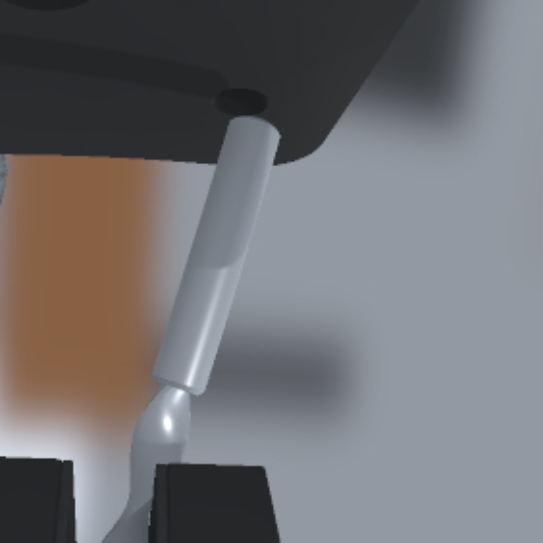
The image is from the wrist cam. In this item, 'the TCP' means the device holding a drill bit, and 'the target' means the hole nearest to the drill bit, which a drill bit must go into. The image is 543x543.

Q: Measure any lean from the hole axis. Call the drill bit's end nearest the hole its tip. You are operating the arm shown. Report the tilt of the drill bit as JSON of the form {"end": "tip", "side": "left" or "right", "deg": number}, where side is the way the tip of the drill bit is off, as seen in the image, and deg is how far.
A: {"end": "tip", "side": "right", "deg": 15}

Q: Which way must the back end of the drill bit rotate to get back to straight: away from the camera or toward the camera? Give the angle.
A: Toward the camera, 3°

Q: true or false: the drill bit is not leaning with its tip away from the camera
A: true

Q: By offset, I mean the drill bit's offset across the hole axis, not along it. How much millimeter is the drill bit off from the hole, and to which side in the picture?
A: 1 mm to the right

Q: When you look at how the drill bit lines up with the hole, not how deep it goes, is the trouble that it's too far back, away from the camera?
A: No

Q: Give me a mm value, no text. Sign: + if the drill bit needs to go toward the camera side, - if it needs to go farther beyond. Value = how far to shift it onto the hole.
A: -1

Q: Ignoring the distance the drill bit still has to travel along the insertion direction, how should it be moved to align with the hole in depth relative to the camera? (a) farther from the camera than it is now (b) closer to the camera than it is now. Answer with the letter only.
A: a
